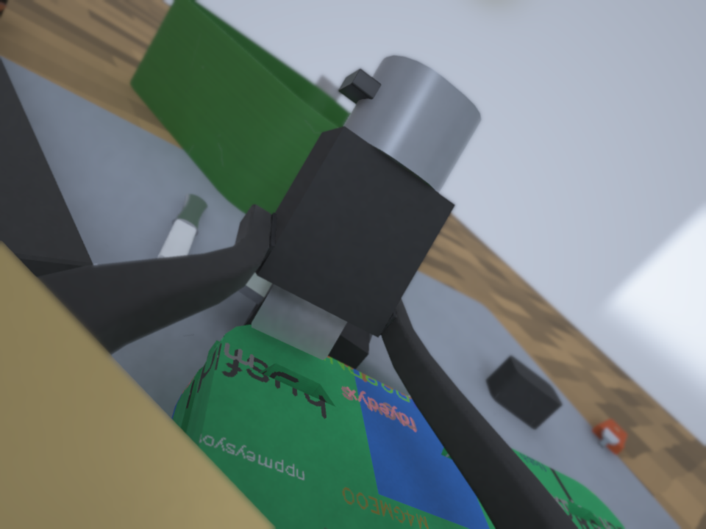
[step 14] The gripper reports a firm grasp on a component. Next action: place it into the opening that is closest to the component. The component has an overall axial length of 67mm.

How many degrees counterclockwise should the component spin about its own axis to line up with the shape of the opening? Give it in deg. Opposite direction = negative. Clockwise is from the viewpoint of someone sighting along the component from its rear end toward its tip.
0
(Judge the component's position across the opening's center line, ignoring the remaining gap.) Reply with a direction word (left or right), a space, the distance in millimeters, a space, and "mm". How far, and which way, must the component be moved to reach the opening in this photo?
right 8.3 mm
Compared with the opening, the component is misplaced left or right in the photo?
Left
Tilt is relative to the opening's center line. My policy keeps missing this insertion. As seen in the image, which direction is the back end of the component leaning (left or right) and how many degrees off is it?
Left, 9 degrees
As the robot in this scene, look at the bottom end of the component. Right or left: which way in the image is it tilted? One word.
right
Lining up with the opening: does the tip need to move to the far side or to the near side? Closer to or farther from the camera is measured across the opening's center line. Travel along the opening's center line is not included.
near side
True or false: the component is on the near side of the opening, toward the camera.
False
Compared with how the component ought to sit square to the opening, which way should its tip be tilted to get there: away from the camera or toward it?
Away from the camera
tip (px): (286, 340)
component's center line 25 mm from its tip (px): (340, 248)
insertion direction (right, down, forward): [-0.60, 0.75, 0.28]
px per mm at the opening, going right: 4.3
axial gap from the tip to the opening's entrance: 5.0 mm
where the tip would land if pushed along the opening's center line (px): (274, 355)
